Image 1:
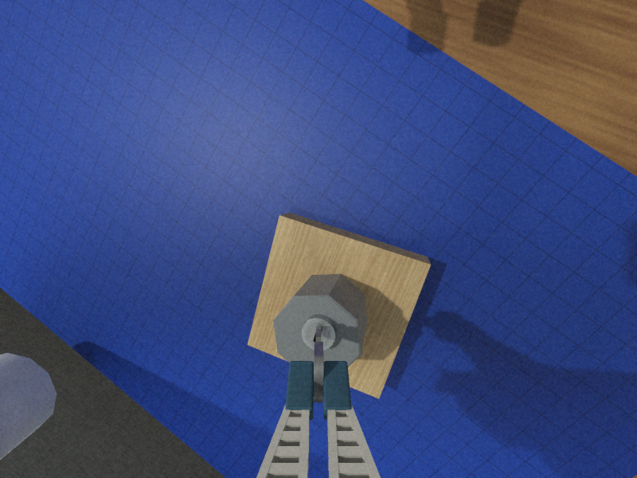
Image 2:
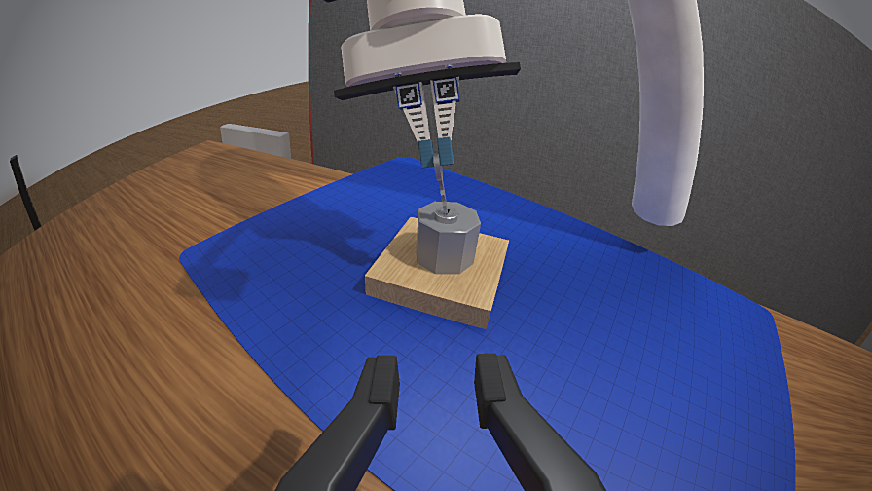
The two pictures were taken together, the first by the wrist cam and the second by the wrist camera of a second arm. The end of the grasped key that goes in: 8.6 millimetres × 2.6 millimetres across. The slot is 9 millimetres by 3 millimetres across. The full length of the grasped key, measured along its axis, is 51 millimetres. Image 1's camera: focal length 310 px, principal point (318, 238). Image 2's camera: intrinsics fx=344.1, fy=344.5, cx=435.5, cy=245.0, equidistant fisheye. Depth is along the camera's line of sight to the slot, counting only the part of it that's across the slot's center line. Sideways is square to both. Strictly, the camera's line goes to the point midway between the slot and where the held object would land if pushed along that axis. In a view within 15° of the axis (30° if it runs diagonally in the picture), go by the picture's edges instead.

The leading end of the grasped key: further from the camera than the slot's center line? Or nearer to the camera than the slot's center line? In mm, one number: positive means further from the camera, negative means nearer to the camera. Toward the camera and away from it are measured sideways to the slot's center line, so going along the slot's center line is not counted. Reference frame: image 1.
-4.5

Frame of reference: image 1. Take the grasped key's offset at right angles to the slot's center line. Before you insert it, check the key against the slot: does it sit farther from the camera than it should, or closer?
Closer

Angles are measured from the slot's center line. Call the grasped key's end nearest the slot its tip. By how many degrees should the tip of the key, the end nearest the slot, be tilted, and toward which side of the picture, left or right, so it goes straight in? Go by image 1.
10.9° to the right

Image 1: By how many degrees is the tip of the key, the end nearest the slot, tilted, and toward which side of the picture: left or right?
10.9° to the left

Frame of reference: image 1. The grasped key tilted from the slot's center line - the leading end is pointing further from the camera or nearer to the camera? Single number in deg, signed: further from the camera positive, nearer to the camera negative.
8.6

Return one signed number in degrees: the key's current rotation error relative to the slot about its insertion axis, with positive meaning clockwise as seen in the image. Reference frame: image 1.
-15.5
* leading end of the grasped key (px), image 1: (318, 328)
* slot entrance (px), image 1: (317, 335)
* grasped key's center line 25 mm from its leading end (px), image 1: (318, 351)
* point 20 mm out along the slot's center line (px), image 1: (308, 354)
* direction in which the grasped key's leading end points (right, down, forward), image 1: [0.00, -0.13, 0.99]
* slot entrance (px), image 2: (446, 212)
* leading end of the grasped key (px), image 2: (445, 213)
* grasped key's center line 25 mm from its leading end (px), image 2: (441, 185)
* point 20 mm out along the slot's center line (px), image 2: (449, 189)
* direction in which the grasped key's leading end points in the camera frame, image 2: [0.15, 0.78, 0.60]
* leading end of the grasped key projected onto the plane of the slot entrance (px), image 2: (445, 214)
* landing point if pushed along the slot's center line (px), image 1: (319, 327)
